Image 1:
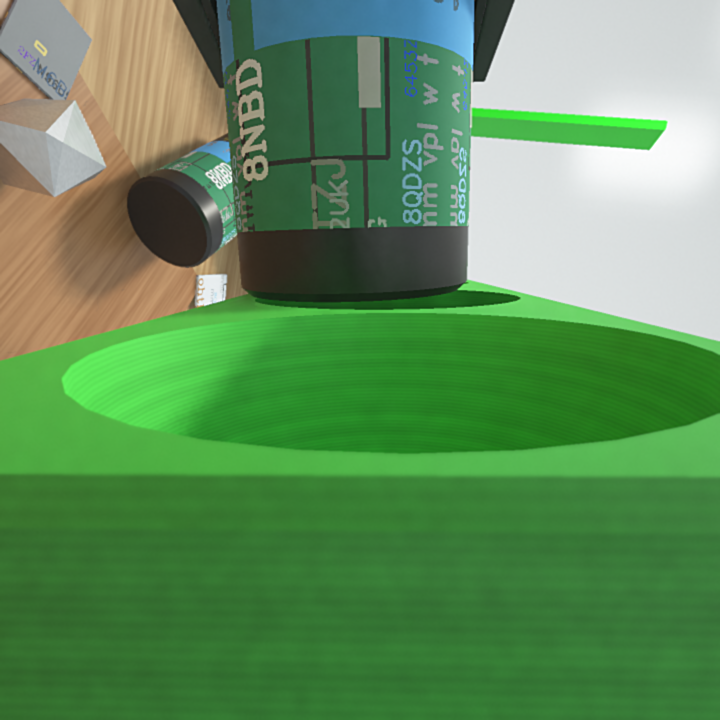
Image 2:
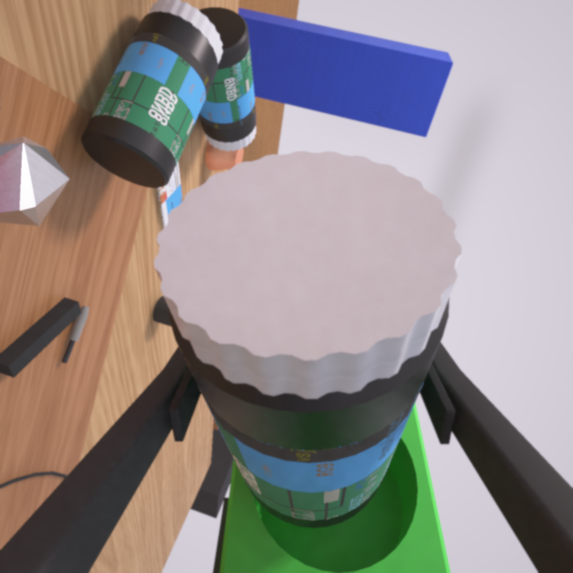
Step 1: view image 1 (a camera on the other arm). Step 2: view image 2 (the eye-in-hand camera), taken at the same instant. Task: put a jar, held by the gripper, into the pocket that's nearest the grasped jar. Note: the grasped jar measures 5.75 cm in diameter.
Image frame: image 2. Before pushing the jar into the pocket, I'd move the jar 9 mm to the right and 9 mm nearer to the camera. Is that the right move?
Not yet. Swing the jar's rear end 2 degrees further from the camera, pivoting on its leading end. Then make that move, and push it straight in.
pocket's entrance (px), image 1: (386, 296)
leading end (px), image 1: (354, 289)
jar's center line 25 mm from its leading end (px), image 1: (351, 188)
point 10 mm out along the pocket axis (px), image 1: (385, 254)
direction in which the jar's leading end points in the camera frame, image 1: [0.03, 0.97, 0.24]
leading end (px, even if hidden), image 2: (311, 445)
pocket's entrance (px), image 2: (333, 472)
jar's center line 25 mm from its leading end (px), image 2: (311, 419)
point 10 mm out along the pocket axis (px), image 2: (334, 463)
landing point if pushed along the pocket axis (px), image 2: (311, 446)
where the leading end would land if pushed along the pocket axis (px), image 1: (354, 294)

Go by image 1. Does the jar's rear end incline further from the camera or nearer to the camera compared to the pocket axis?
nearer
